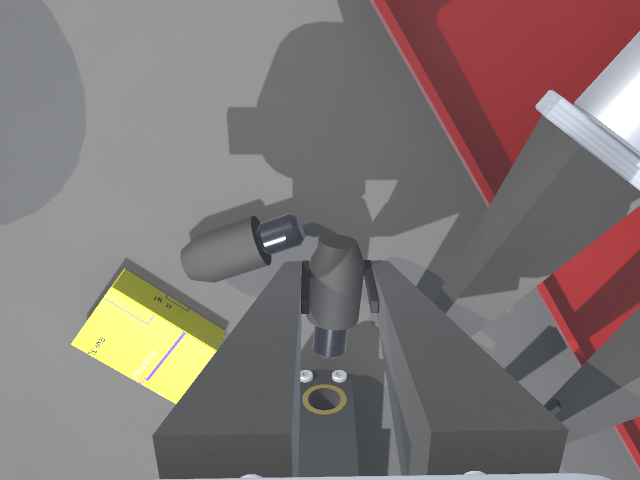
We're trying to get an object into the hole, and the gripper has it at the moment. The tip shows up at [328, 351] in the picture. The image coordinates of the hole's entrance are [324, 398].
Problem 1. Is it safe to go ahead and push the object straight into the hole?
Not yet. Swing the object's tail end 5° to the left, pivoting on its tip. Shift the object 1.5 mm to the left. Then guide it straight in.
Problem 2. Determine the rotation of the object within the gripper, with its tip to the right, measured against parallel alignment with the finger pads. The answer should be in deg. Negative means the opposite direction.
-5
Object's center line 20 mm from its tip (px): [333, 300]
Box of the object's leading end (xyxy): [317, 345, 340, 358]
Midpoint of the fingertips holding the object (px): [336, 265]
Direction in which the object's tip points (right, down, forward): [-0.08, 0.92, 0.39]
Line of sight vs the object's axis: 56°
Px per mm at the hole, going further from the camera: 1.9
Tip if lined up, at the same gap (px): [324, 352]
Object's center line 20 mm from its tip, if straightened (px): [328, 300]
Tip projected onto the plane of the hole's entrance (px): [328, 398]
